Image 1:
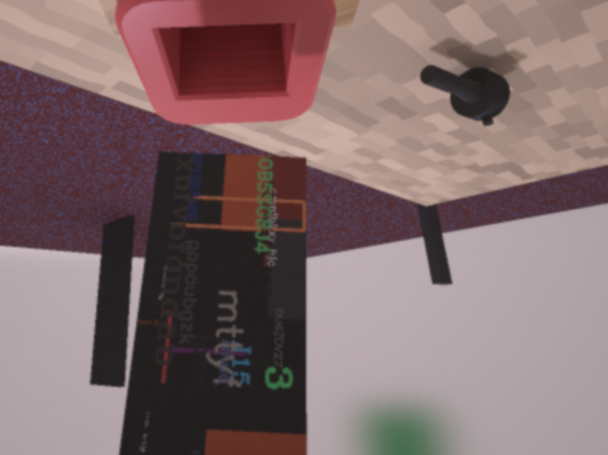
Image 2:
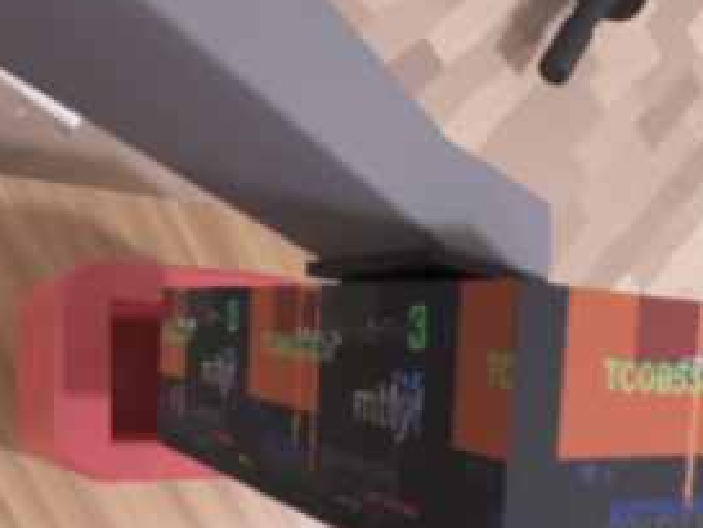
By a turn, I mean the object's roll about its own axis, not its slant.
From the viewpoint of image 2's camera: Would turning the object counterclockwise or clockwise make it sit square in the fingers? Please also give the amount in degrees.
0.0°
